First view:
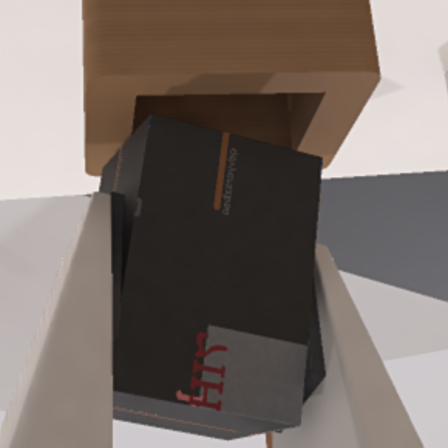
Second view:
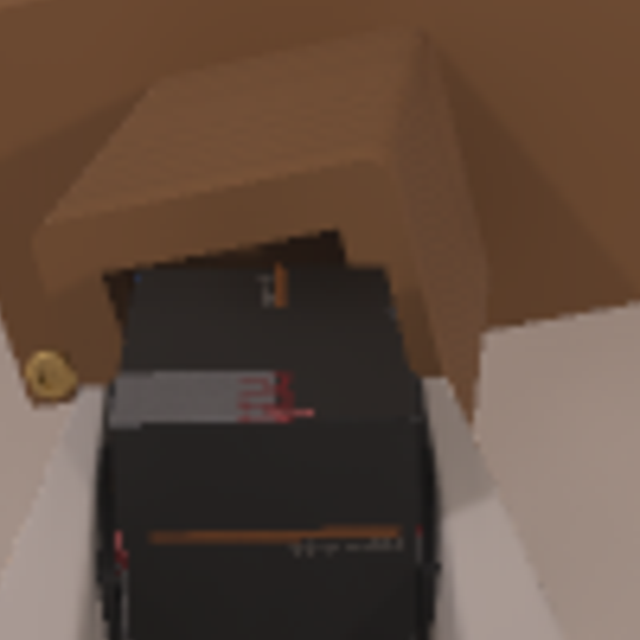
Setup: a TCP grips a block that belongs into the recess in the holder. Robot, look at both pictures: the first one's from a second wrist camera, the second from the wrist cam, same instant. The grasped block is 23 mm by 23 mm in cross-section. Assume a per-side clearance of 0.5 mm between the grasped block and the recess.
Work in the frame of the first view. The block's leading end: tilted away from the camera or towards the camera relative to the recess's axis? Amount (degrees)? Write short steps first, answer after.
If it were straight, the block would be seen about 70° from end-on
It's seen about 70° from end-on
Its tail end leans 70 - 70 = 0°
Answer: 0°
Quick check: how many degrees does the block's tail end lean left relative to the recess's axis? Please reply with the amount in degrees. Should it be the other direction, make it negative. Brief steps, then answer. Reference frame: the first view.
Leading end at (207, 162)
30 mm back along its center line: (176, 394)
If it were straight, that would be at (223, 396)
The difference has a component of 46.8 px left
At about 8.28 px/mm, that's 46.8 / 8.28 = 5.7 mm
Its tail end leans asin(5.7 / 30) = 11° that way, so its leading end points right
Answer: 11
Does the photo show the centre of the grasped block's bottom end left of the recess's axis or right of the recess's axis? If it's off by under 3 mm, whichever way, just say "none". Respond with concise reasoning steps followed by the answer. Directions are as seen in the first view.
Leading end at (207, 162), recess at (220, 129)
Gap along the axis ≈ 4.6 mm
Pushed straight in, it lands at (205, 129)
Its miss has a component of 15.6 px left
Scale that way ≈ 7.42 px/mm
Offset = 15.6 / 7.42 = 2.1 mm
Answer: none
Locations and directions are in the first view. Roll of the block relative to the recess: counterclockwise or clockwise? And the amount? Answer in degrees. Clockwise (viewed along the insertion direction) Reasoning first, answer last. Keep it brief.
Across its leading end, its midline runs from (125, 141) to (286, 181)
Matched to the recess, that would run from (121, 148) to (292, 175)
So it's rolled about 14° clockwise
Answer: 14° clockwise
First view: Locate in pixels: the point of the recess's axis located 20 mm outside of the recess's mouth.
(231, 276)
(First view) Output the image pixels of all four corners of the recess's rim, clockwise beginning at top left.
(136, 95), (326, 92), (292, 158), (128, 162)
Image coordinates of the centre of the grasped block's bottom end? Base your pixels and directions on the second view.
(263, 380)
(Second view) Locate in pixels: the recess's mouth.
(251, 362)
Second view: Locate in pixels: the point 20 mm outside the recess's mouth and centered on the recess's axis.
(210, 464)
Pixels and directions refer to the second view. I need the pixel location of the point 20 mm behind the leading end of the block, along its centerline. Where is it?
(266, 477)
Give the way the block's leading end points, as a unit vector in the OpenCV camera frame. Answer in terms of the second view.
[-0.01, -0.26, 0.96]
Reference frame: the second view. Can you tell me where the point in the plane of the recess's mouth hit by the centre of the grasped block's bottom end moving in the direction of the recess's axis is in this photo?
(271, 359)
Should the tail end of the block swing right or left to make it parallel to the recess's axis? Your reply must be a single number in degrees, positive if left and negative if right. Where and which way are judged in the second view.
9
